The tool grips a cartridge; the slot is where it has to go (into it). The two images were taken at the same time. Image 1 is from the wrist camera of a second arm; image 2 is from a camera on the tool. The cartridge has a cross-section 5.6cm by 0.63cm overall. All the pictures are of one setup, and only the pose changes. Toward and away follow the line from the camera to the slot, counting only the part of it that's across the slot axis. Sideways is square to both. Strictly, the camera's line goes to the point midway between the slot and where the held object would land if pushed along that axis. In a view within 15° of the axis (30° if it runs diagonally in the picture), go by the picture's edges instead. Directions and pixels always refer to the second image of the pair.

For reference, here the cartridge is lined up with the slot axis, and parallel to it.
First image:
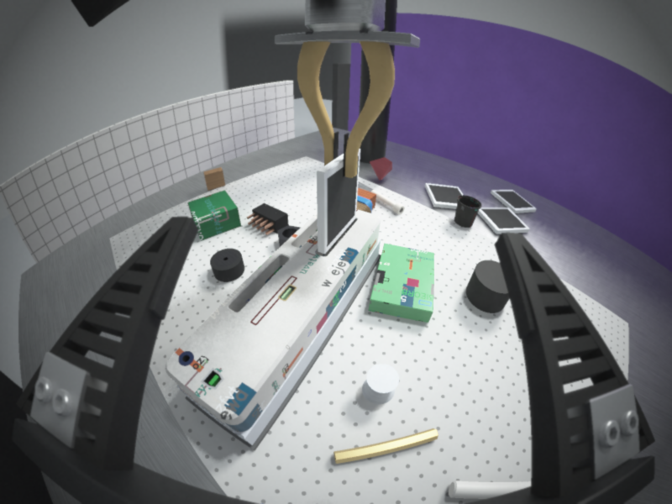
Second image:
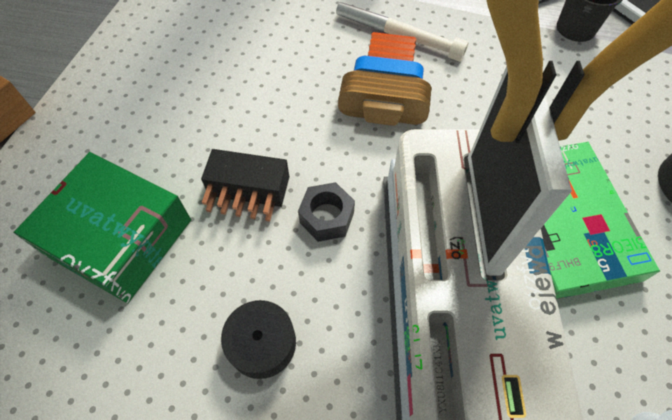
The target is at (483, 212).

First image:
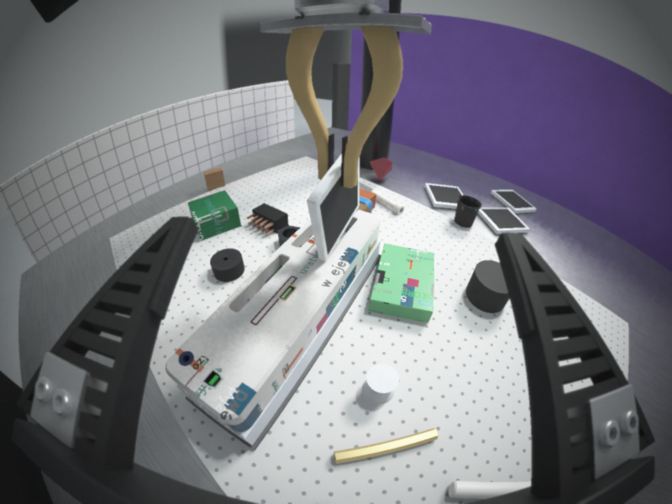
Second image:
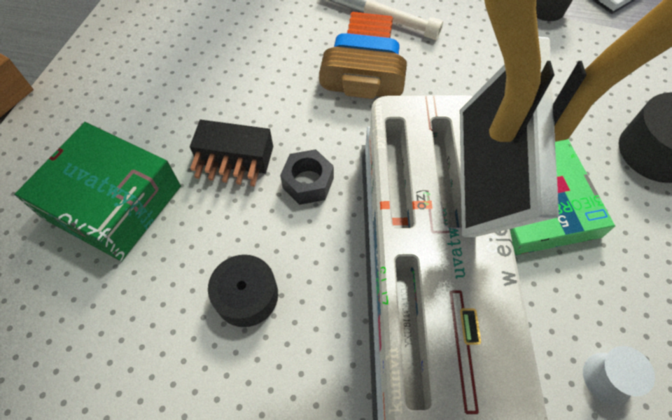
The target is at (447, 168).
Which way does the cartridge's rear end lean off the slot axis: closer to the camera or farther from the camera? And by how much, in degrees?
Closer, 16.2°

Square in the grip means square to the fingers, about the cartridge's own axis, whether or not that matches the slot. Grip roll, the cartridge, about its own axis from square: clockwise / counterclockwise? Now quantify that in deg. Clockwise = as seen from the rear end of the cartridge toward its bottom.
Clockwise, 1.0°

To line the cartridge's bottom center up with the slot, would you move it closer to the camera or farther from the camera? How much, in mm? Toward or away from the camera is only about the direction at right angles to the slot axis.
Farther, 5.1 mm

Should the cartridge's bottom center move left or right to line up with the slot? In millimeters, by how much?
Left, 8.3 mm

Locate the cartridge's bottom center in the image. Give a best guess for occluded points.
(467, 172)

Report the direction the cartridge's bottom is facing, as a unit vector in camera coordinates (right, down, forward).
[-0.09, 0.15, 0.98]

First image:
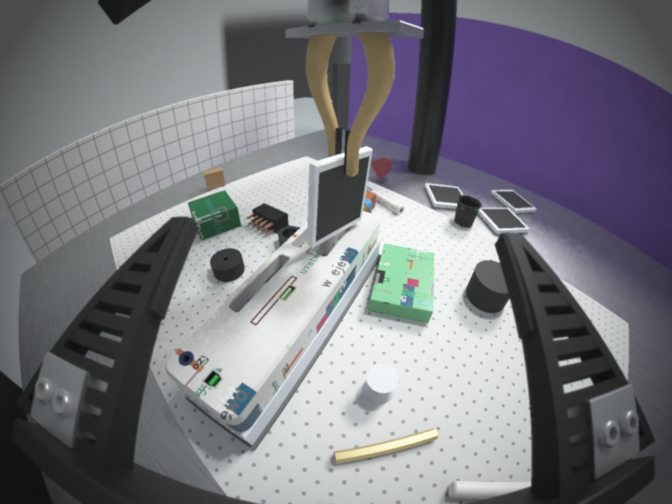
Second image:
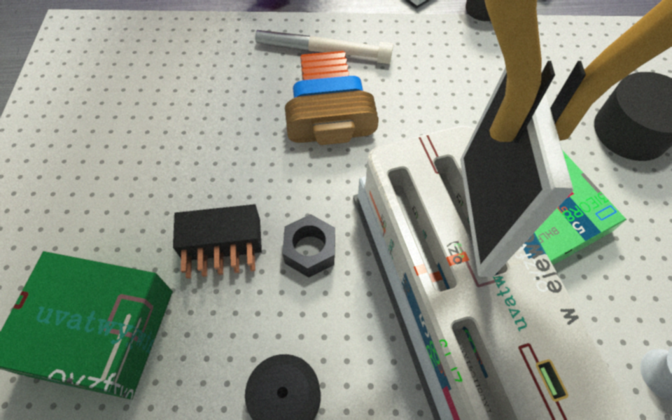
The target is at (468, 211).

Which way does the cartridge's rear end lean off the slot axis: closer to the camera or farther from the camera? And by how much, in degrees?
Farther, 2.7°

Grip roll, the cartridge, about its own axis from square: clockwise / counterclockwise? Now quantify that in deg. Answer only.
0.0°

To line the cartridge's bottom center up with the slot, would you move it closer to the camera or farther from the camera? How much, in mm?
Farther, 2.8 mm

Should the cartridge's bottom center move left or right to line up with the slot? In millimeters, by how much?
Left, 2.8 mm

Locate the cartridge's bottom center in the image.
(475, 214)

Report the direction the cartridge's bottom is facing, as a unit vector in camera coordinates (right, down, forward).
[-0.06, 0.49, 0.87]

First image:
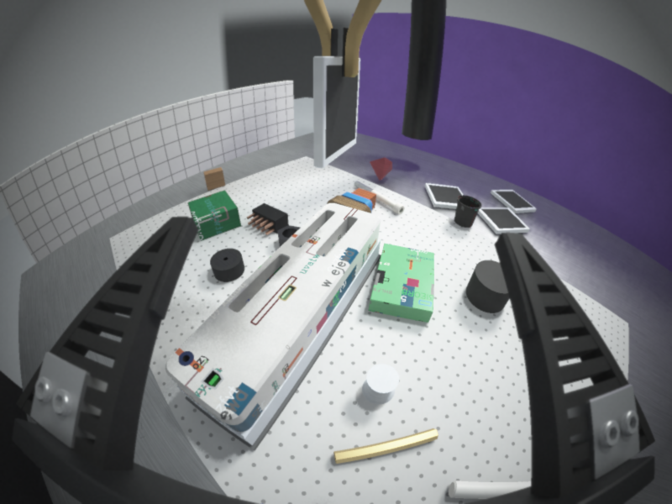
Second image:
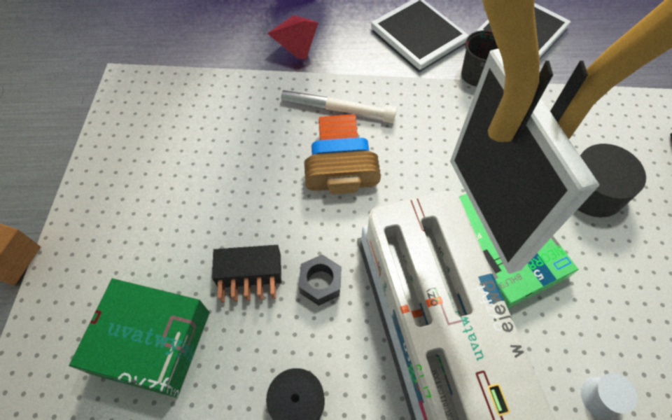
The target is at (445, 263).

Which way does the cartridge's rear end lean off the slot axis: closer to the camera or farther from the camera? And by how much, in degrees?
0.0°

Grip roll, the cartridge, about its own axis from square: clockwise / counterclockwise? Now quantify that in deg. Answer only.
Counterclockwise, 17.7°

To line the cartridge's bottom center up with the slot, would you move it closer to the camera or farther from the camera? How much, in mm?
Farther, 3.7 mm

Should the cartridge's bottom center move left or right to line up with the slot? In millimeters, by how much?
Left, 3.8 mm

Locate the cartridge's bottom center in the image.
(483, 212)

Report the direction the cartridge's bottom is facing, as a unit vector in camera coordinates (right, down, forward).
[0.00, 0.48, 0.88]

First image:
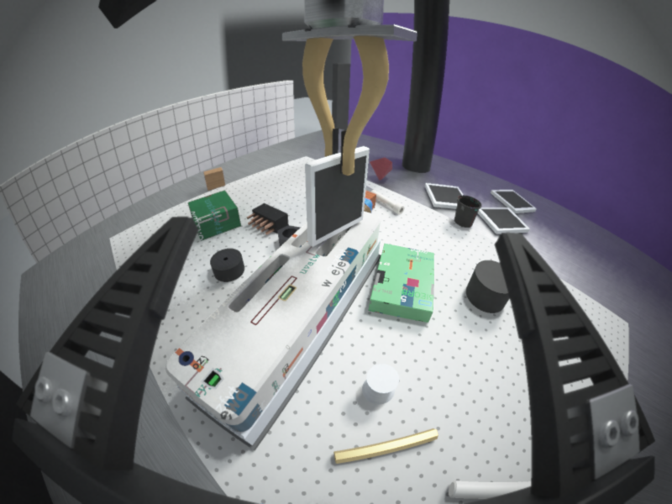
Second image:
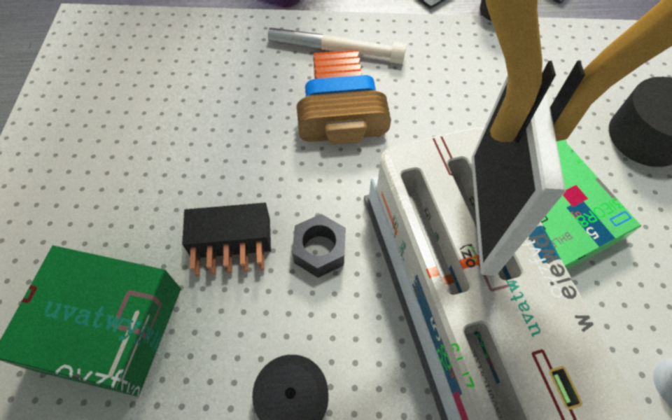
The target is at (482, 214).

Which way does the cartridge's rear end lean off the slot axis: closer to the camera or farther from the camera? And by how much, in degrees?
Farther, 0.2°

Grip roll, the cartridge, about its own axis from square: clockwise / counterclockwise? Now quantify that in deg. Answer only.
Clockwise, 3.8°

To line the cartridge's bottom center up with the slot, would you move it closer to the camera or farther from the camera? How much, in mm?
Farther, 1.0 mm

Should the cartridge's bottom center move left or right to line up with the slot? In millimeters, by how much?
Right, 0.3 mm

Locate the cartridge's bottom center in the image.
(482, 212)

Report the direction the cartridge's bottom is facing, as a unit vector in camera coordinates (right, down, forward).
[-0.01, 0.48, 0.88]

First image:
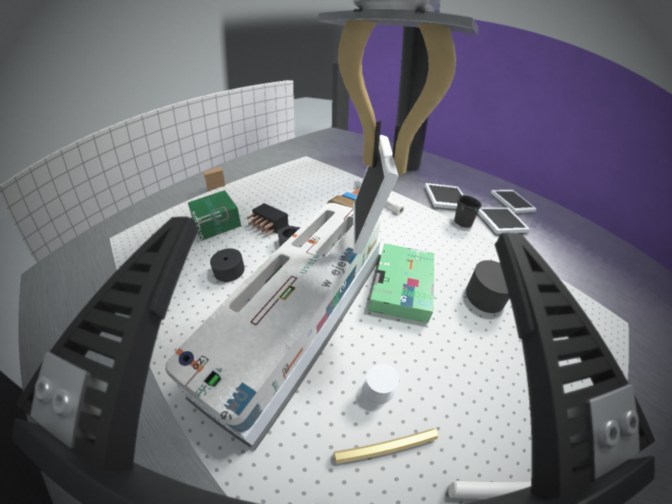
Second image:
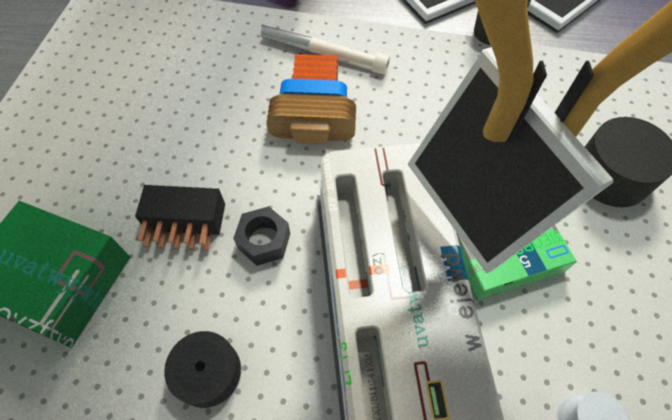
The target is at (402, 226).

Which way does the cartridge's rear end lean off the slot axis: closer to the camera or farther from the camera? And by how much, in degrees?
Farther, 7.7°

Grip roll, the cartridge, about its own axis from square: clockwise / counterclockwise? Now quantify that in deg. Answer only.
Counterclockwise, 31.8°

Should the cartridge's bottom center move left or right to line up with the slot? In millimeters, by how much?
Left, 16.6 mm

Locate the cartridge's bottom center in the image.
(449, 214)

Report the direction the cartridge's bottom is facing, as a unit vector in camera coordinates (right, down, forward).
[-0.26, 0.49, 0.83]
